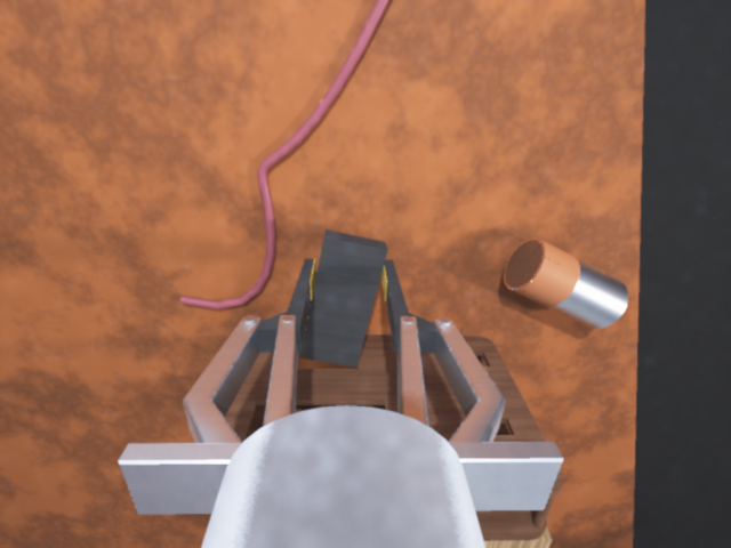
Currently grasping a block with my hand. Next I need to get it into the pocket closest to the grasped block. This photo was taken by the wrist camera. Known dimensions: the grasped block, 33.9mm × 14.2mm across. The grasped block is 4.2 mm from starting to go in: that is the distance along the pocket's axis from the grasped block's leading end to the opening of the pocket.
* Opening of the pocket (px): [324, 357]
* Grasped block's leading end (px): [328, 356]
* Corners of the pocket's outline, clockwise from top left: [293, 346], [357, 347], [358, 369], [289, 368]
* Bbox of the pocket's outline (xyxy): [289, 346, 358, 369]
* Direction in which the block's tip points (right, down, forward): [-0.23, 0.91, 0.35]
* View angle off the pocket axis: 51°
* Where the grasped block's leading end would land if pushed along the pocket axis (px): [329, 361]

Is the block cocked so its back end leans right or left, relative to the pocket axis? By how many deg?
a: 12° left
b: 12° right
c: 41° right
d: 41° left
b

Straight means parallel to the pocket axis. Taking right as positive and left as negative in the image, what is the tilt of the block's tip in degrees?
-12°

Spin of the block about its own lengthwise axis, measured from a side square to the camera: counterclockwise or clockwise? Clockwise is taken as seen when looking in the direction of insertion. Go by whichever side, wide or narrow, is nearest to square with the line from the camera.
Counterclockwise

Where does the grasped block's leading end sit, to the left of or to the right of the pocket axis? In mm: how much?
Right, 2.5 mm

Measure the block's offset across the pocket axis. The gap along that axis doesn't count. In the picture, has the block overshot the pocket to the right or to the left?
It has overshot to the right.

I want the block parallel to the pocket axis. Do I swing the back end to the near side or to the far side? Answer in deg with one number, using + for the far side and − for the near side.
-5

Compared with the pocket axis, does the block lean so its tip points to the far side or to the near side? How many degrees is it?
Near side, 5°

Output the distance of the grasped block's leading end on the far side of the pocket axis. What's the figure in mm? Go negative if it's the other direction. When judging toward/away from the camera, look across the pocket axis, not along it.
-3.9
